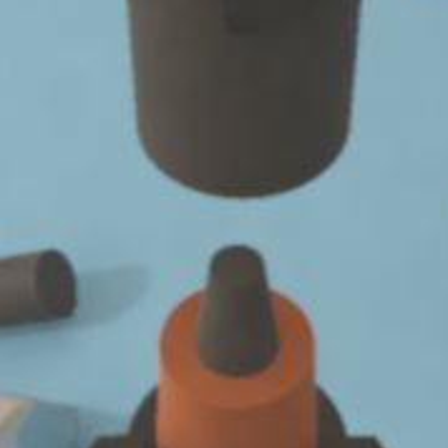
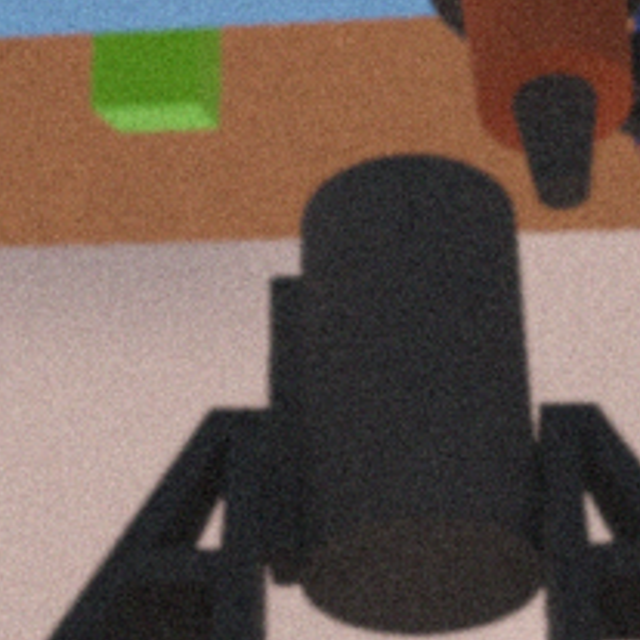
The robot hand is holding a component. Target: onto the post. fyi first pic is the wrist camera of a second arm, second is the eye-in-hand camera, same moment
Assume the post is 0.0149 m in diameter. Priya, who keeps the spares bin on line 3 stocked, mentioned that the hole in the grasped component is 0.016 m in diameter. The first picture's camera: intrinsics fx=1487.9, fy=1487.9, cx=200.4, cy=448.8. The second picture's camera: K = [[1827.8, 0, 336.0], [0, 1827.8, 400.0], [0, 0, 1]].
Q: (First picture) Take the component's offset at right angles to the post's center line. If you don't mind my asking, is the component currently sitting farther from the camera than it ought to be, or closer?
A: farther
